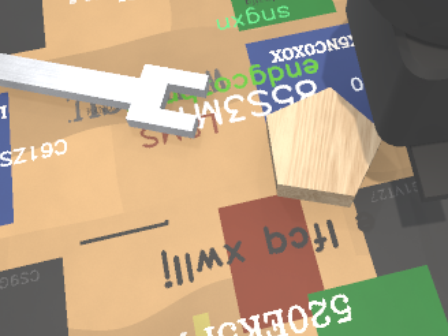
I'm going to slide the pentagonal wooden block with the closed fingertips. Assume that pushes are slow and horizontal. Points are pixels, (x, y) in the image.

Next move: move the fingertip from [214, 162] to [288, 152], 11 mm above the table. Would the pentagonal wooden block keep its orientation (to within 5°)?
Yes

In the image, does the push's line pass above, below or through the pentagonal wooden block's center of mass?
Through it
